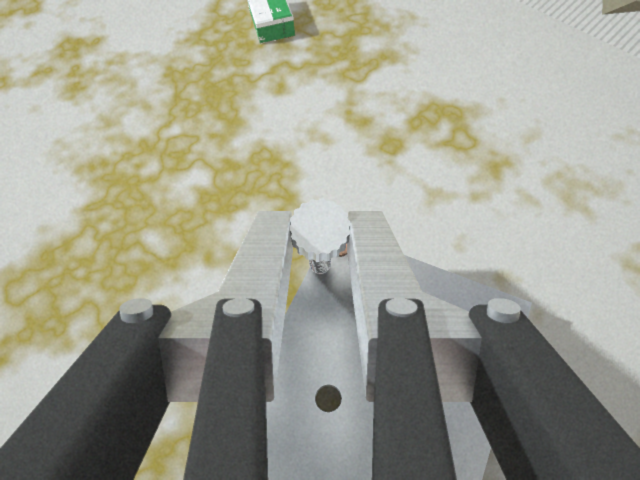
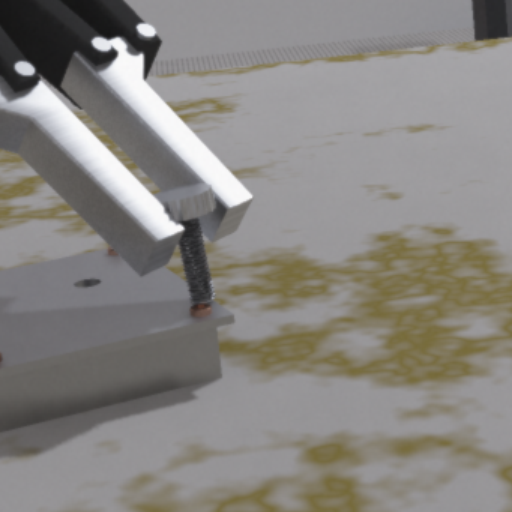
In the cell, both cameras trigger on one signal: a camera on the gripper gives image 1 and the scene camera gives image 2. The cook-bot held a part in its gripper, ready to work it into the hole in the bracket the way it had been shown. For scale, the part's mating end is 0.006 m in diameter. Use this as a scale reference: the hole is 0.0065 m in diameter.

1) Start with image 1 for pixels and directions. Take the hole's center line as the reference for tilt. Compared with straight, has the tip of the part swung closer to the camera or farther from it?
farther

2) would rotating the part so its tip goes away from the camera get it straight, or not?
no

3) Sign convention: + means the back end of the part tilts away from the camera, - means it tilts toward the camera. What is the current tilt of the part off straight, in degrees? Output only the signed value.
-6

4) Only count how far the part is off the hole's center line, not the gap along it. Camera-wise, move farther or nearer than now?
Nearer

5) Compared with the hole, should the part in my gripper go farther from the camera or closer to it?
It should go closer to the camera.

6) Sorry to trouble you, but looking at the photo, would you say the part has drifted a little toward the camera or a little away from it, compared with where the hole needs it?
away

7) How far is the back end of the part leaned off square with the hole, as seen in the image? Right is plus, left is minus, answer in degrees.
2°

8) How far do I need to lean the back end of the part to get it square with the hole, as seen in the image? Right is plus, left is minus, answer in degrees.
-2°

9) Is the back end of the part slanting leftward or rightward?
It slants rightward.
